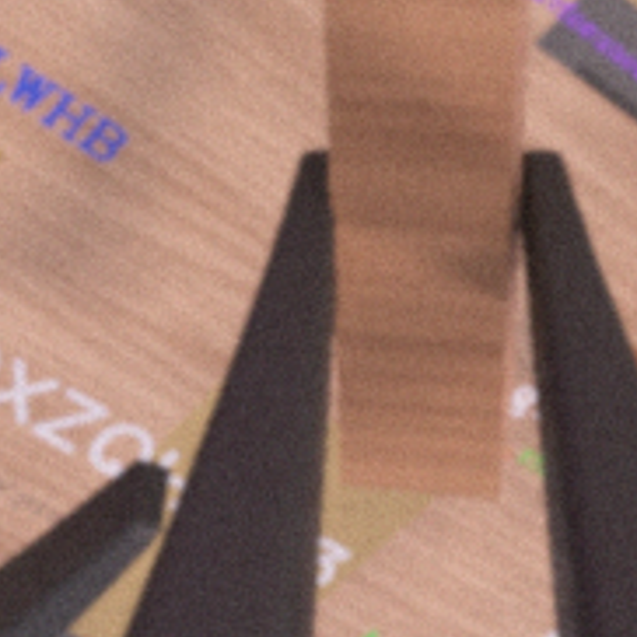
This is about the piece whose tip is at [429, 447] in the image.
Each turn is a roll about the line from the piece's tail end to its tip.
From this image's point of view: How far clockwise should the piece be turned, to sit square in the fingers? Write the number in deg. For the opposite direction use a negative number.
-8
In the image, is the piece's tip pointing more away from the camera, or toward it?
away
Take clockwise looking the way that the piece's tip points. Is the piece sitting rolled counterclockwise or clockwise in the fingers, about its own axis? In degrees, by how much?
clockwise, 8°
